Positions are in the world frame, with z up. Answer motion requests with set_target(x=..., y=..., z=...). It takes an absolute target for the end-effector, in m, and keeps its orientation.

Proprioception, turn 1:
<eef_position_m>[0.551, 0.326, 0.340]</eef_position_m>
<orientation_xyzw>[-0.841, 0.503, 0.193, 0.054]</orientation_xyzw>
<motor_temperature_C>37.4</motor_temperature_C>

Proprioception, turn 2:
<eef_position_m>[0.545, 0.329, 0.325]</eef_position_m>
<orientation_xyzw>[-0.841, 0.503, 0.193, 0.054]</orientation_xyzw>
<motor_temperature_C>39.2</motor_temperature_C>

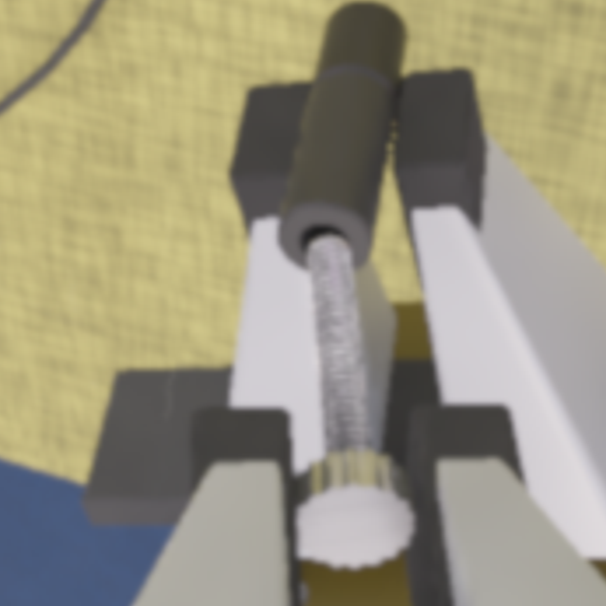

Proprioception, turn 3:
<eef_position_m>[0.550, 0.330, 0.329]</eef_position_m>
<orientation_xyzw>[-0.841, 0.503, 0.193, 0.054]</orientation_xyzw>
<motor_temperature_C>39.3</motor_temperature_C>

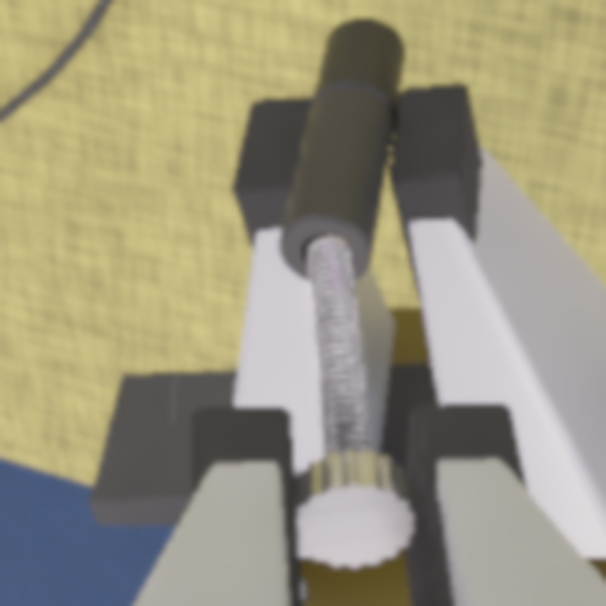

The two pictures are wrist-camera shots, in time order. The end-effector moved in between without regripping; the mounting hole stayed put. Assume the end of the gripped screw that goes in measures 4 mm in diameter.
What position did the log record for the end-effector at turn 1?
[0.551, 0.326, 0.340]
